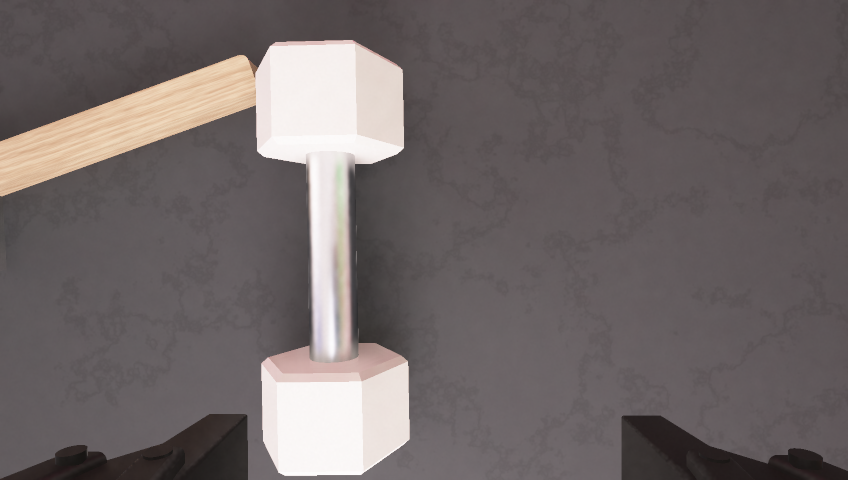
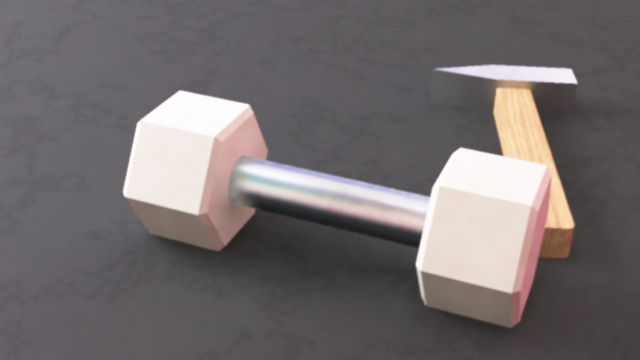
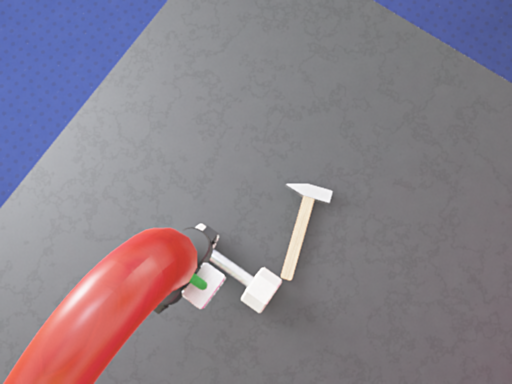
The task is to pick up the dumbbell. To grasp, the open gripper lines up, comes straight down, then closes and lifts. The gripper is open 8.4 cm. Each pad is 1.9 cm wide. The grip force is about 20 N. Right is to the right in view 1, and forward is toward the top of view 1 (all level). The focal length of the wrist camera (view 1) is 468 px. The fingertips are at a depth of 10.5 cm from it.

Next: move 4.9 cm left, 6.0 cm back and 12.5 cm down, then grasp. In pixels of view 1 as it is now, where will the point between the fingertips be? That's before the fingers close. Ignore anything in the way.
[334, 457]

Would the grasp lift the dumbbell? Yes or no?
No

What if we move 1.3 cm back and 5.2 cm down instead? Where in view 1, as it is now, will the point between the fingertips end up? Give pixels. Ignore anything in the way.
[432, 422]

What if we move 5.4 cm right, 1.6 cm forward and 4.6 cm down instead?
[602, 340]
